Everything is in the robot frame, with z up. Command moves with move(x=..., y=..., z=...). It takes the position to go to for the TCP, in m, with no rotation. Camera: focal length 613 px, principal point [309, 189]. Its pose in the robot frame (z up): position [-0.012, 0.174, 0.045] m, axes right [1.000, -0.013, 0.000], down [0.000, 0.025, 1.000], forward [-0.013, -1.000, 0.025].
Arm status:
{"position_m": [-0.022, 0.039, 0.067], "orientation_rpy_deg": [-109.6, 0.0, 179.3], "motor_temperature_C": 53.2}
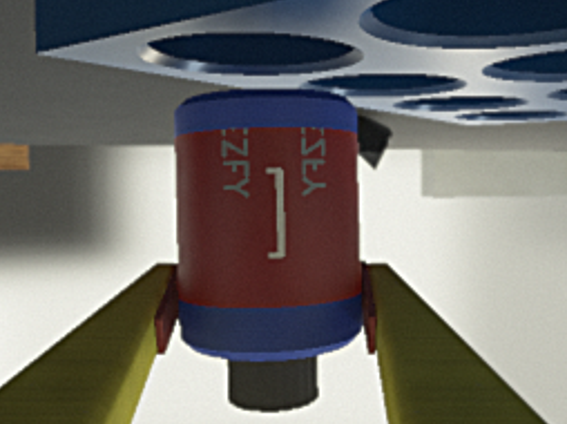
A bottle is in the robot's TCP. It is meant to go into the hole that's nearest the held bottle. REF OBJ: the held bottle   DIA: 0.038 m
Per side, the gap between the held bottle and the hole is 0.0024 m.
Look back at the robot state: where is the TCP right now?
[-0.022, 0.039, 0.067]
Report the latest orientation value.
[-109.6, 0.0, 179.3]
